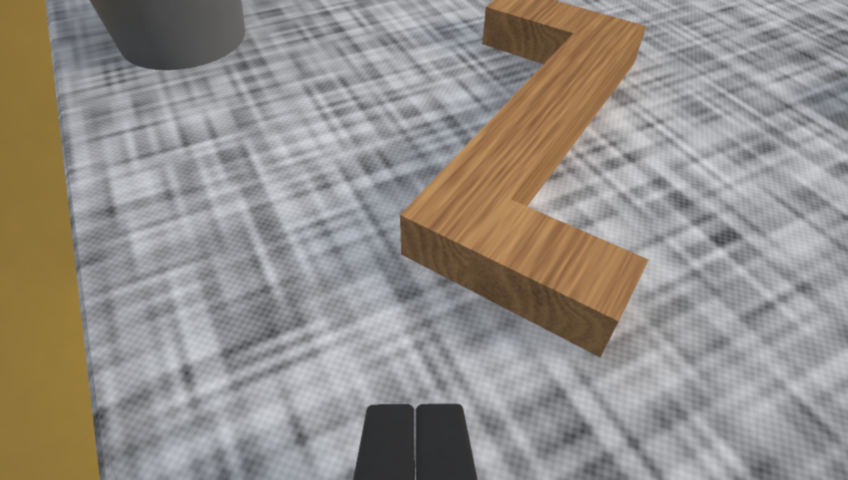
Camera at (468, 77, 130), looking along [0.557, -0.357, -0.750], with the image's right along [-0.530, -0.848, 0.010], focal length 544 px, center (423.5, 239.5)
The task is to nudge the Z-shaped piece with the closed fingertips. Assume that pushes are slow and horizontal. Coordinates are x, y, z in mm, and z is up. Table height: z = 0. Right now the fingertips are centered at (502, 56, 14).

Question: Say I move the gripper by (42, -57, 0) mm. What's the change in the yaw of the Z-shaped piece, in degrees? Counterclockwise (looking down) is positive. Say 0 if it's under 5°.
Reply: 0

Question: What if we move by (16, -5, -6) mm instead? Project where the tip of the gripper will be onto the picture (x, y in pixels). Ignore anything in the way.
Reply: (397, 403)

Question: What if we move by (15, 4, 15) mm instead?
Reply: (359, 384)

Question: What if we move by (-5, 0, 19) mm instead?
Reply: (429, 451)

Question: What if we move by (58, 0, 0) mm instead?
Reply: (302, 275)
